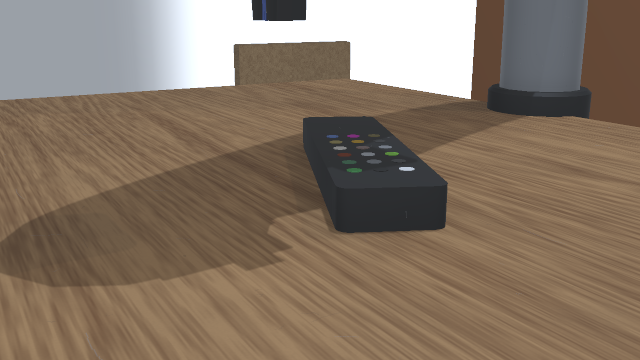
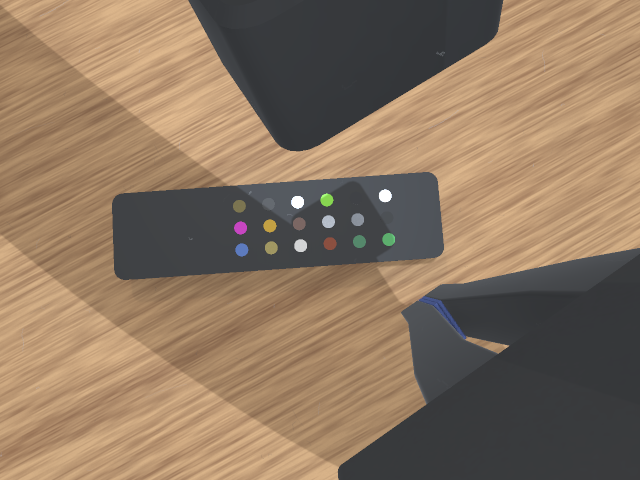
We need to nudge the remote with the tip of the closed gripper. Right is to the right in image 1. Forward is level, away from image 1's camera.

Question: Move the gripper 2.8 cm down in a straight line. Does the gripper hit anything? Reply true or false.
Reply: false
